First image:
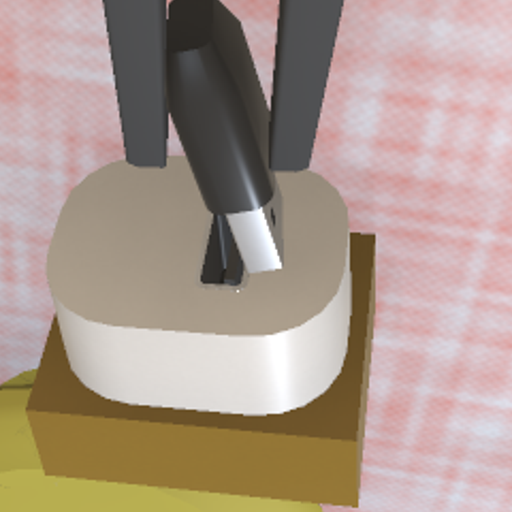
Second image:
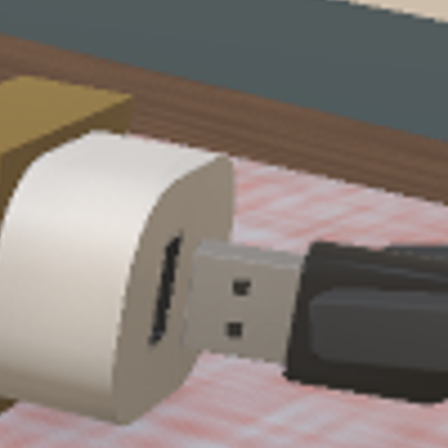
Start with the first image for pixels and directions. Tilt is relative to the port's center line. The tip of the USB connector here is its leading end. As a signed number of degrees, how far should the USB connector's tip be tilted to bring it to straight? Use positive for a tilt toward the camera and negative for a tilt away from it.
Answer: -2°

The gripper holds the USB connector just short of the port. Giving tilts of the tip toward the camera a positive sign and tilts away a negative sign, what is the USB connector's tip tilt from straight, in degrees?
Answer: +2°

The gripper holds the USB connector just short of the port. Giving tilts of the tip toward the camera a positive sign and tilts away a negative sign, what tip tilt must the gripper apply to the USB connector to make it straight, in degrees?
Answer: -2°

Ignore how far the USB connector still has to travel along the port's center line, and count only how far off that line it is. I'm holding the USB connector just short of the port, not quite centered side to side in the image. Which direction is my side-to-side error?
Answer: Rightward.

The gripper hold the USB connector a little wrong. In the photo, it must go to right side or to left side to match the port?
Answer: Left side

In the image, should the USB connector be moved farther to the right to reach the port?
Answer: No

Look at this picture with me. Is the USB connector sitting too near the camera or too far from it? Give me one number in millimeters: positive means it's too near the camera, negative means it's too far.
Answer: +3.0 mm

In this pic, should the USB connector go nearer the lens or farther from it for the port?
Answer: Farther

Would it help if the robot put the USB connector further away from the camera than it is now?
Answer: Yes

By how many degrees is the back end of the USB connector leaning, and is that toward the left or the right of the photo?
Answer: 10°, toward the left.

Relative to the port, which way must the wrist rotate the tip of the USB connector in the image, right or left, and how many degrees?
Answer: Left, 10 degrees

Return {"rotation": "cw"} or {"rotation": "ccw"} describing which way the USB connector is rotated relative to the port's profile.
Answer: {"rotation": "ccw"}

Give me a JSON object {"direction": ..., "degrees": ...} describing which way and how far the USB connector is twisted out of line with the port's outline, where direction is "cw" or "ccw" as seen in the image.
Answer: {"direction": "ccw", "degrees": 8}

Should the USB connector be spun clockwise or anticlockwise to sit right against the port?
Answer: clockwise
